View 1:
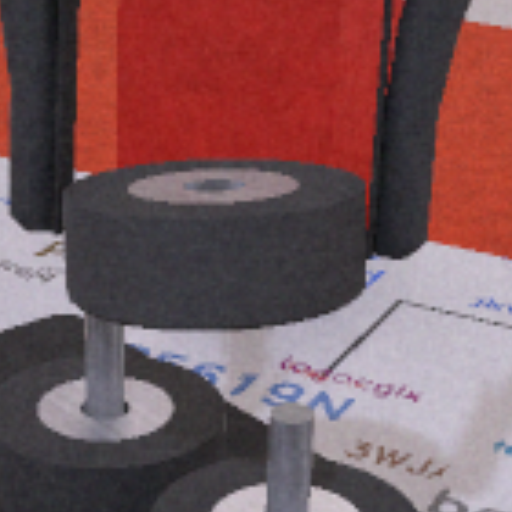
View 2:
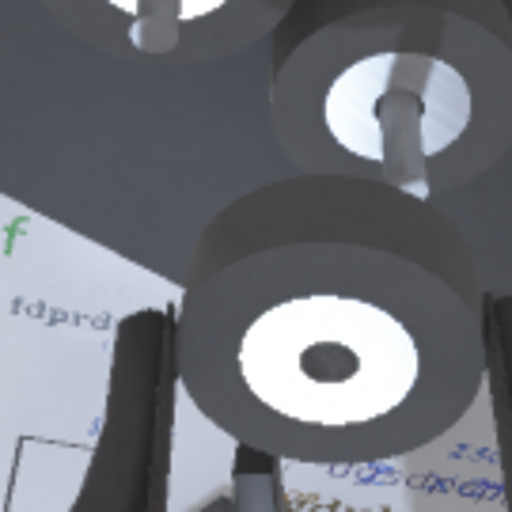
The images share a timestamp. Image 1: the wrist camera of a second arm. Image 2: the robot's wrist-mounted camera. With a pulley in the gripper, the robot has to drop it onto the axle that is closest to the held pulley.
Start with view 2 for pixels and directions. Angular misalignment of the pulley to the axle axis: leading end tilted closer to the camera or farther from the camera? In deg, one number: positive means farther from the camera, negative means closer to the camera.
8

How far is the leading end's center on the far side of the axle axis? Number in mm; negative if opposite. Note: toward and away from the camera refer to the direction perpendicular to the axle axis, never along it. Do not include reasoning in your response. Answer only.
0

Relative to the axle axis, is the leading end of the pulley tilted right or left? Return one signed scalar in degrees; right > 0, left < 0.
4
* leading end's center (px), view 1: [216, 290]
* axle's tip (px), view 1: [292, 413]
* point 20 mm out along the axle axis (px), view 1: [300, 270]
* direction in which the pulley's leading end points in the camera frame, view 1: [0.00, 0.93, 0.38]
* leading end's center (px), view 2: [334, 289]
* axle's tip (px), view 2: [406, 191]
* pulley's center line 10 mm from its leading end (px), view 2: [330, 344]
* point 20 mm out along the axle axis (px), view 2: [416, 304]
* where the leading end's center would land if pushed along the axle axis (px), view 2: [330, 195]
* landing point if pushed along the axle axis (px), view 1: [213, 408]

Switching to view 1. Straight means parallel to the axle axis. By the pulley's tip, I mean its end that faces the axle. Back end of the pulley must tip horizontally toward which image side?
Right

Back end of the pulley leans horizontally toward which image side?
Left
